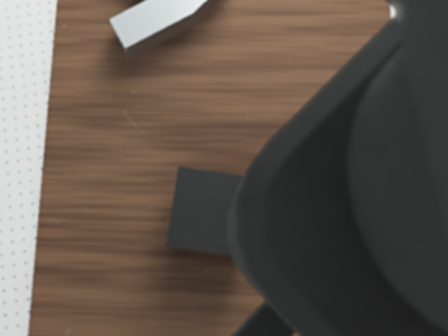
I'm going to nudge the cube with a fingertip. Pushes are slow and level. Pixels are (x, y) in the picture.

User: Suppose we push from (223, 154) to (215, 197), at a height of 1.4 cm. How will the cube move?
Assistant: It slides along with almost no turn.
